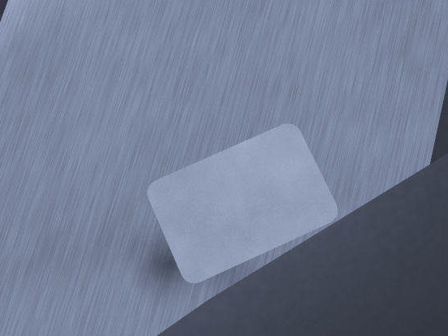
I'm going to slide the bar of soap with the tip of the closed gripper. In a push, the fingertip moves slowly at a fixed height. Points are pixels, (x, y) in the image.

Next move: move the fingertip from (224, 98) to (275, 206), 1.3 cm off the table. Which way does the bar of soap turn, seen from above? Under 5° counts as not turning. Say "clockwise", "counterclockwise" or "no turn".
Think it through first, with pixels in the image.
In the image, it goes mostly down.
The center of mass is at (239, 202).
The push's line passes right of the center of mass.
Pushing down, right of the center of mass, turns it clockwise.
Answer: clockwise
